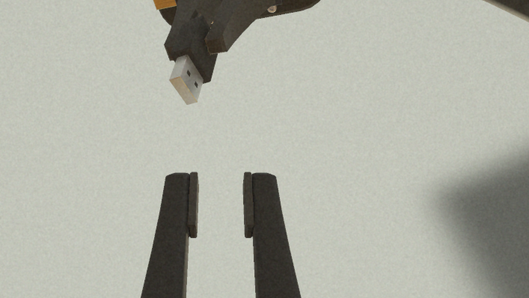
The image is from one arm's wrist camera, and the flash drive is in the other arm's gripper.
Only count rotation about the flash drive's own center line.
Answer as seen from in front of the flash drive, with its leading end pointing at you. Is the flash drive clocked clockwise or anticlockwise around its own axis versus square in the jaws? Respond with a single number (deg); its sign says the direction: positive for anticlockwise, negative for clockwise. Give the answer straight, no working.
9
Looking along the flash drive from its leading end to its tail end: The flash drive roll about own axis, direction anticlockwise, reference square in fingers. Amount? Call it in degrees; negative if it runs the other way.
9
